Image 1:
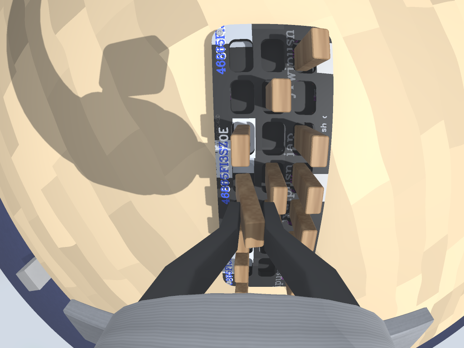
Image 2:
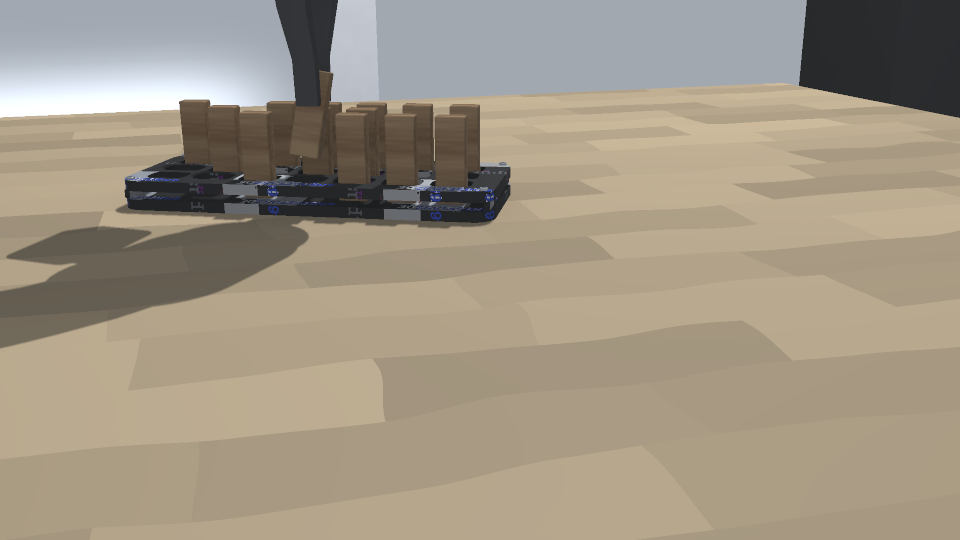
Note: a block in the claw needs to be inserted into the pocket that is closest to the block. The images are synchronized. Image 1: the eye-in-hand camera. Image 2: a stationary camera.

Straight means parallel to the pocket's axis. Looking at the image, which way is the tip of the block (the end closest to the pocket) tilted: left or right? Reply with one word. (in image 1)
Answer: left
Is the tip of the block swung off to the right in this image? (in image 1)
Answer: No.
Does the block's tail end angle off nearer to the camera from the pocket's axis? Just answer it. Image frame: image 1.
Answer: no
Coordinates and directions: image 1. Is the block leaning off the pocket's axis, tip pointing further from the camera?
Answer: no
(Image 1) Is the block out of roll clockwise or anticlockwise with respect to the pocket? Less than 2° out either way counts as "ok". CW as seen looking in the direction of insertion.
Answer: ok
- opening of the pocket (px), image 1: (243, 178)
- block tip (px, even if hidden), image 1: (242, 184)
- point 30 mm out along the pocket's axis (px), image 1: (241, 196)
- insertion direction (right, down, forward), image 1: [0.09, -0.32, 0.94]
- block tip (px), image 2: (305, 156)
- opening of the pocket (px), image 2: (306, 179)
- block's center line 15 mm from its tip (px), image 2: (309, 129)
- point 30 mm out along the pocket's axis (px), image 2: (303, 125)
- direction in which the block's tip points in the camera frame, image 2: [-0.17, 0.97, 0.17]
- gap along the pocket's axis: 13 mm
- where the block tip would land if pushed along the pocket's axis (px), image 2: (306, 179)
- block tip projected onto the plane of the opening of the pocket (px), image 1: (243, 177)
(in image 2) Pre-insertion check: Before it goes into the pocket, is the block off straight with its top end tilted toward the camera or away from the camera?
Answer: Its top end is tilted 6° away from the camera.
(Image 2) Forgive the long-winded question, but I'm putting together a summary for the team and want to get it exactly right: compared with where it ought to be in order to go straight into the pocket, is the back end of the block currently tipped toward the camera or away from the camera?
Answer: Away
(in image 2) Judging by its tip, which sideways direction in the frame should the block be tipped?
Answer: Right
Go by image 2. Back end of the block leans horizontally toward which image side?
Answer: Right
